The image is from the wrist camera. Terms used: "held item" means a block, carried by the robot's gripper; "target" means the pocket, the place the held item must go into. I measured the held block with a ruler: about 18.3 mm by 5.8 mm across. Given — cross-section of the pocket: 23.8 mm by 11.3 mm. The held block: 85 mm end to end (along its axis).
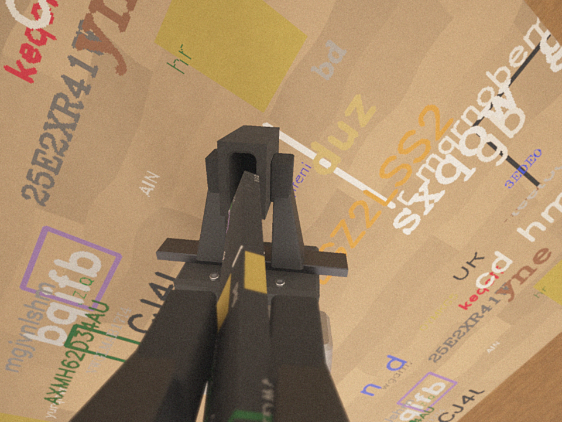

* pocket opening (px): [242, 182]
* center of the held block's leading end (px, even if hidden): [243, 192]
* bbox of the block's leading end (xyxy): [230, 171, 257, 212]
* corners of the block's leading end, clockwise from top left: [245, 171], [257, 175], [241, 212], [230, 209]
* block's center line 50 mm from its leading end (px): [239, 284]
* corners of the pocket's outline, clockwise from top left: [227, 152], [256, 154], [255, 210], [229, 207]
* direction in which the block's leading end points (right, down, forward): [-0.10, -0.50, 0.86]
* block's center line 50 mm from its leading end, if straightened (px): [197, 266]
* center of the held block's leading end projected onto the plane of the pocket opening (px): [247, 186]
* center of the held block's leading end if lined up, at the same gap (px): [238, 188]
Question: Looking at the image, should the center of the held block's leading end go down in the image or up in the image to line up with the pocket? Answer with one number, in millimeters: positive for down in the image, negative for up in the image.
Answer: -2
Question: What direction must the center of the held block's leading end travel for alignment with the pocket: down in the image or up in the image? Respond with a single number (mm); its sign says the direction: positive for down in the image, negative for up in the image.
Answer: -2
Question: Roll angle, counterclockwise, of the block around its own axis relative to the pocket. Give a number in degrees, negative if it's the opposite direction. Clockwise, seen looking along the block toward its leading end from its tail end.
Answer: -21.0
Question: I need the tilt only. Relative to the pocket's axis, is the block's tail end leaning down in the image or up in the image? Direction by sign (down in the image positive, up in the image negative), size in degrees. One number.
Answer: 6.2
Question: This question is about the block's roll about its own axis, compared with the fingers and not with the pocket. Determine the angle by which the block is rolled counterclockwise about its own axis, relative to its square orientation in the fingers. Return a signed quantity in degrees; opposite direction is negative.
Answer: -21.2
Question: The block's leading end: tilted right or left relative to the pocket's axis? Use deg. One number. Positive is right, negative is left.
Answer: -10.9
